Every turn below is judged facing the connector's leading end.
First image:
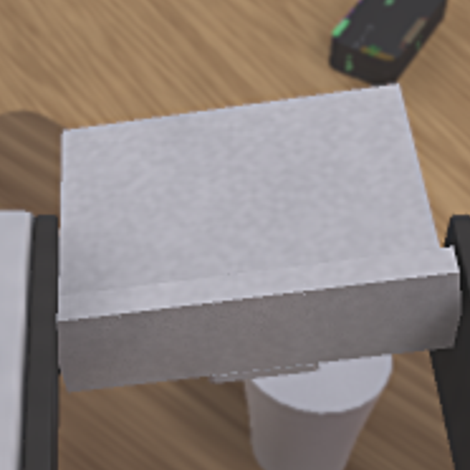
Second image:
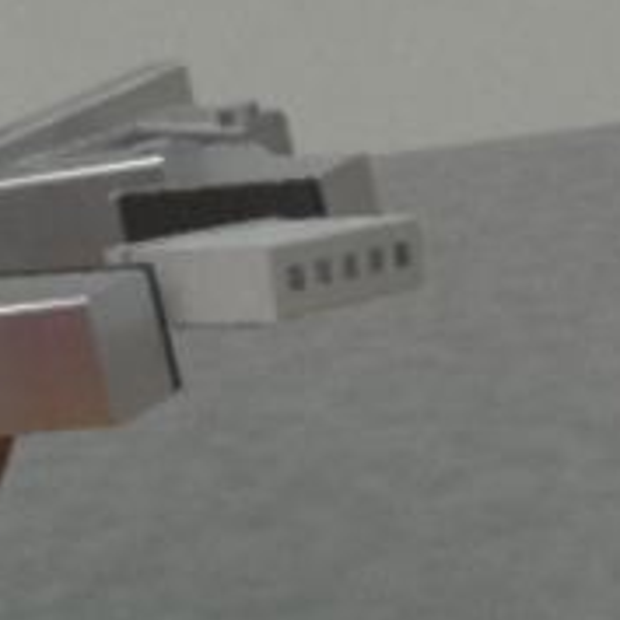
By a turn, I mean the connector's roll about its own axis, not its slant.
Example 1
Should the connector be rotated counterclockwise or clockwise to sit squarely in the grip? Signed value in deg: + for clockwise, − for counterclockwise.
-11

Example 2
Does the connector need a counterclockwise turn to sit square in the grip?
Yes
